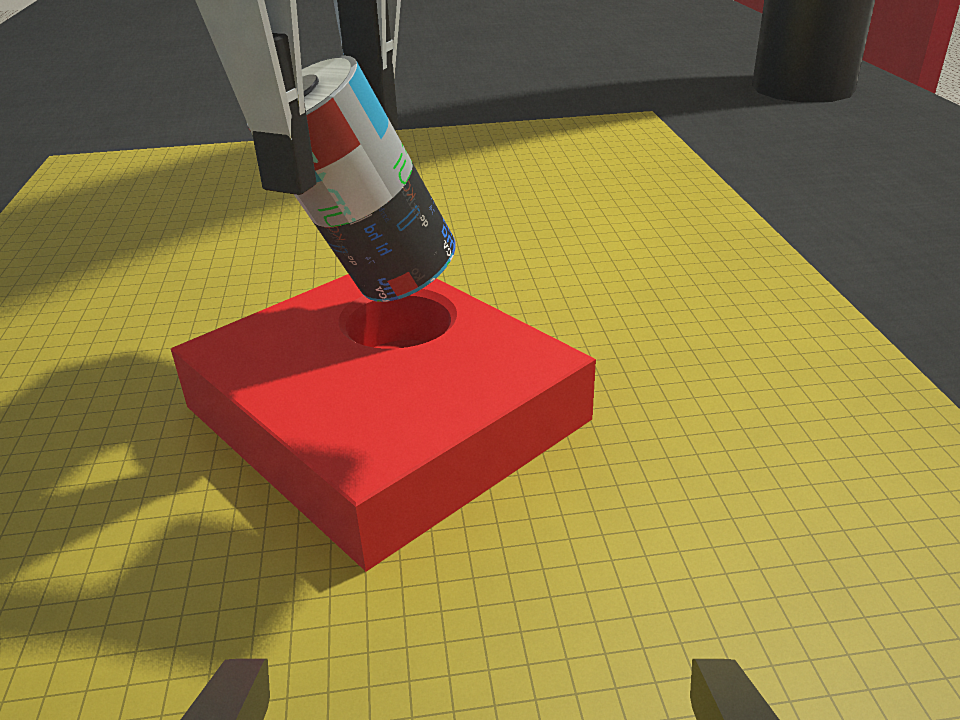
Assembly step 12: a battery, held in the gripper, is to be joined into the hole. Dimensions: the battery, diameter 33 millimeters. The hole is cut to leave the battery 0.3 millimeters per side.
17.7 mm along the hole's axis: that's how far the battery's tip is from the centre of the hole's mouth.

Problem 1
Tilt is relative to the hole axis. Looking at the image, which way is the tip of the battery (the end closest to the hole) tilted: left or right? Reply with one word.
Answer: right
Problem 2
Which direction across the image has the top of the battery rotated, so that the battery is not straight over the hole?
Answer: Left
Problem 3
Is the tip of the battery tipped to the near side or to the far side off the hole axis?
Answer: Far side
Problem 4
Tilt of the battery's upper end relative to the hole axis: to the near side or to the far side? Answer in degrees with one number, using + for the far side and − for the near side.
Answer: -7
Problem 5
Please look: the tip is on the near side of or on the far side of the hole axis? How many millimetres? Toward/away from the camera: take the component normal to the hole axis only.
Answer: 0.6 mm to the far side
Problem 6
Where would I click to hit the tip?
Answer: x=407, y=264
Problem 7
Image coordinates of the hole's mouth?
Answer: x=397, y=316
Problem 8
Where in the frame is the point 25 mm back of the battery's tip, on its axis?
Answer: x=367, y=200
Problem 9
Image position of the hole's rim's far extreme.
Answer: x=395, y=290
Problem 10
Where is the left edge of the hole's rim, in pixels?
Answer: x=344, y=320
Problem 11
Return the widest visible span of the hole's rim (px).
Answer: 106
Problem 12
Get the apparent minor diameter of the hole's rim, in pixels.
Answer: 54
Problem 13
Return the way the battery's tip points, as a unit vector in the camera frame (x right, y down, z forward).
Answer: [0.40, 0.66, 0.64]
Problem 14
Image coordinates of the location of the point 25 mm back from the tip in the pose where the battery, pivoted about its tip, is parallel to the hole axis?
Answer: x=400, y=187
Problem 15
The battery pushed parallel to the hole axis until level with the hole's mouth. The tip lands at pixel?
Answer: x=411, y=313
